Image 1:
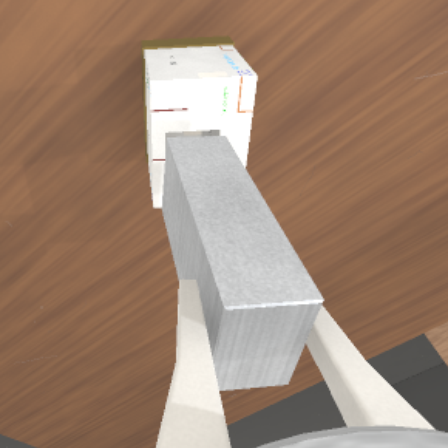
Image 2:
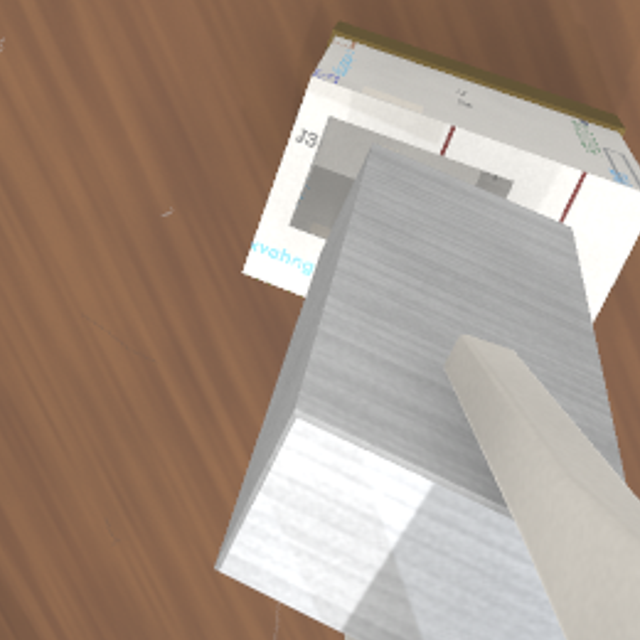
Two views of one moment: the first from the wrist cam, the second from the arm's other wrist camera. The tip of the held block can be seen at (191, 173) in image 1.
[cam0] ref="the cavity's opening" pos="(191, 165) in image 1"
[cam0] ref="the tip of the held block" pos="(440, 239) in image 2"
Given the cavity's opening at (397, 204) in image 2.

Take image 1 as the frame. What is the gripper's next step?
Swing the held block's back end 3° left, pivoting on its tip. Twist it 4° counterclockwise, as seen from its back end. Move the held block 0.001 m right and 0.008 m to the far side. Then slide it straight in.

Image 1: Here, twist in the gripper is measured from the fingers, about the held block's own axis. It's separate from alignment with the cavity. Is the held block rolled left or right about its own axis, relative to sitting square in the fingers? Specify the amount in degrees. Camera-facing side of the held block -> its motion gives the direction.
1° right

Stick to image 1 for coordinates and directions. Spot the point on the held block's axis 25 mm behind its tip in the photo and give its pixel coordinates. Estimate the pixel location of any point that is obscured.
(206, 210)

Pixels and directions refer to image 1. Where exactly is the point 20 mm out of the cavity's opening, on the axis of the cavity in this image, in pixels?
(198, 190)

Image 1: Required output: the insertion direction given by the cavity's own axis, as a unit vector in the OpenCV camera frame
[-0.04, -0.55, 0.84]

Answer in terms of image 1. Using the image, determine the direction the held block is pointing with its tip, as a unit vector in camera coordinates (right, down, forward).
[-0.10, -0.55, 0.83]

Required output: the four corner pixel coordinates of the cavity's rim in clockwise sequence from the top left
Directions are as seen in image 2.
(329, 115), (514, 181), (463, 291), (288, 225)

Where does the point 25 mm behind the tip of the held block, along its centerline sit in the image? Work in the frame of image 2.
(435, 307)

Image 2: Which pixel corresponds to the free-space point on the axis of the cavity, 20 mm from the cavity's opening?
(391, 242)

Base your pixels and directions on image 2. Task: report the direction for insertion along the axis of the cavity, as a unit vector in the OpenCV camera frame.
[0.26, -0.30, 0.92]

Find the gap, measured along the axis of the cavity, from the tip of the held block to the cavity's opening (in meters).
0.018

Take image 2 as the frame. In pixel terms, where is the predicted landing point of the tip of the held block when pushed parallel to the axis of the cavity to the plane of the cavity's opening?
(441, 205)

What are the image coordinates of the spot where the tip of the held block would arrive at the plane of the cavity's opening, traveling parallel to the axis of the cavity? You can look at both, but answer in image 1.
(185, 151)
